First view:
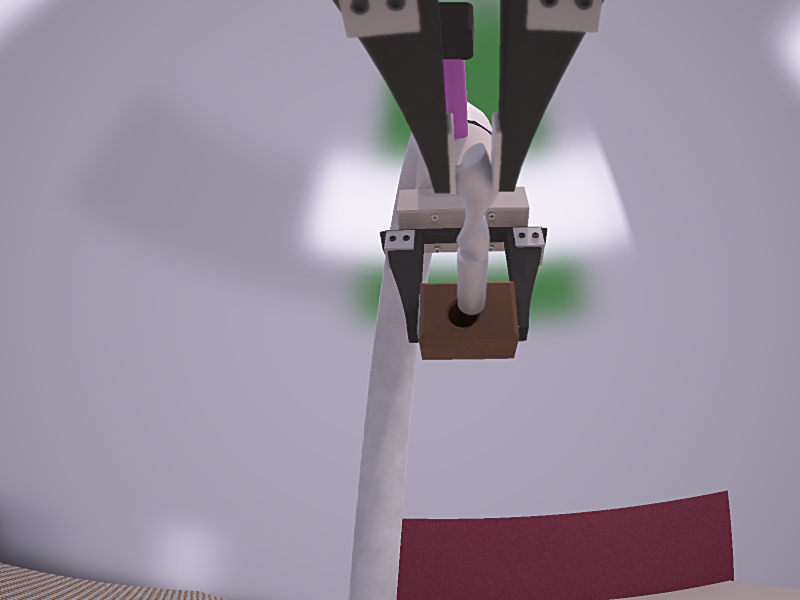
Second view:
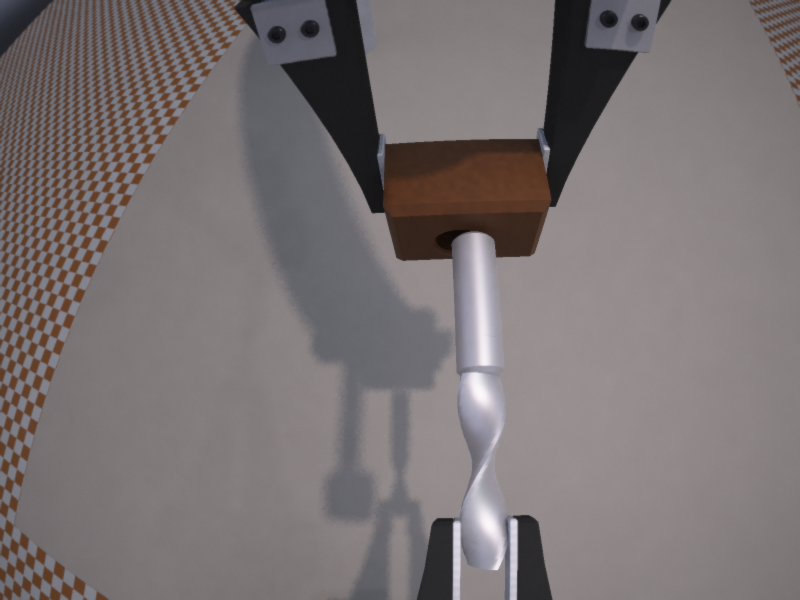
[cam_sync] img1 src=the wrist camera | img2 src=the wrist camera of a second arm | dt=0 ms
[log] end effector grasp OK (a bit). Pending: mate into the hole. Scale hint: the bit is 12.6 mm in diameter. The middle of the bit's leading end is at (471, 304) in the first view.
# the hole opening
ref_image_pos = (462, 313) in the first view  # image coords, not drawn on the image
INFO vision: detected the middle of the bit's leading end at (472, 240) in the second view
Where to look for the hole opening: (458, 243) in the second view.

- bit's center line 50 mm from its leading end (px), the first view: (473, 235)
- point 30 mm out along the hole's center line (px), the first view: (462, 276)
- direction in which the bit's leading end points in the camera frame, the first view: [0.12, 0.52, 0.85]
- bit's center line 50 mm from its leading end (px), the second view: (482, 413)
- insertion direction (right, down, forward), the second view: [0.01, -0.93, 0.38]
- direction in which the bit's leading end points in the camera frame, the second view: [0.01, -0.93, 0.38]
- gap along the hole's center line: 1.3 mm
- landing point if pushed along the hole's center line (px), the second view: (472, 236)
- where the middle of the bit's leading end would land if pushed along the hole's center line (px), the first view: (471, 305)
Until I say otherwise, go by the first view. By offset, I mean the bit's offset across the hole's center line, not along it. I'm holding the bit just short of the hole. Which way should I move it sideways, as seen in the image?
Left.
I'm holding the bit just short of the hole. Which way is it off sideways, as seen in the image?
Right.
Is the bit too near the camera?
No
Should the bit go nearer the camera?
Yes
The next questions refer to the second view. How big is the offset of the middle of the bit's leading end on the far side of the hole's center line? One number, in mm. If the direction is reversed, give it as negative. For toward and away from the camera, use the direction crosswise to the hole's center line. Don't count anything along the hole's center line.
-3.8
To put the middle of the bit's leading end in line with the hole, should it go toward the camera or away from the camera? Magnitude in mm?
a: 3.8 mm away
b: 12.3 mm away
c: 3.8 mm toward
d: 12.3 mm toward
a
